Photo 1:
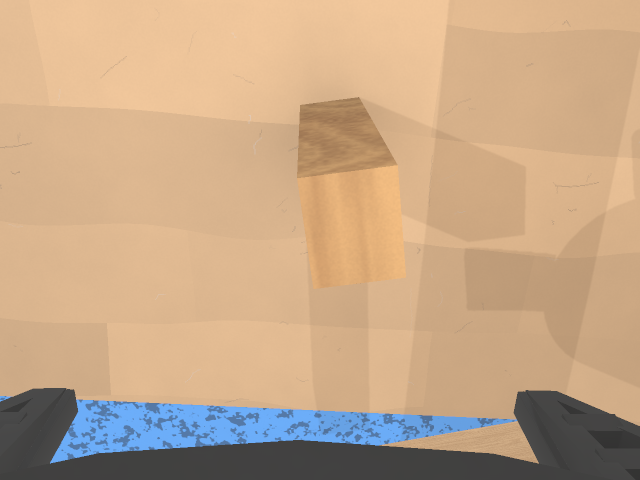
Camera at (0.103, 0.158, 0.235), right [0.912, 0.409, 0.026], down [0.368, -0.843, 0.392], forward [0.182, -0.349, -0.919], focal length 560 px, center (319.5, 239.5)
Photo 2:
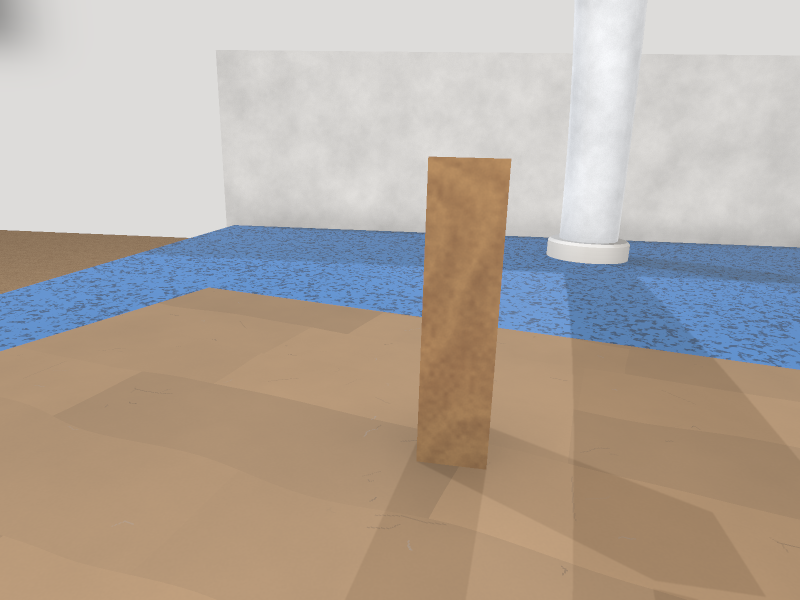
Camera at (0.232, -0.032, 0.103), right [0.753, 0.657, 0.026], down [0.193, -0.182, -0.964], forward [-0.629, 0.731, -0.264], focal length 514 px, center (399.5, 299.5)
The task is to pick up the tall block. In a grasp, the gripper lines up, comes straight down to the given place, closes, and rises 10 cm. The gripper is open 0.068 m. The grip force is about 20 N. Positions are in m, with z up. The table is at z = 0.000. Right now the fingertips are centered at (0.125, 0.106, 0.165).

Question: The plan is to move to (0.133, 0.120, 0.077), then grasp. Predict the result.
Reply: It's held firmly, and lifts cleanly.

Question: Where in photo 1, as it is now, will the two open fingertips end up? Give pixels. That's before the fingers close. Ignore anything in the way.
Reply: (230, 174) and (462, 178)
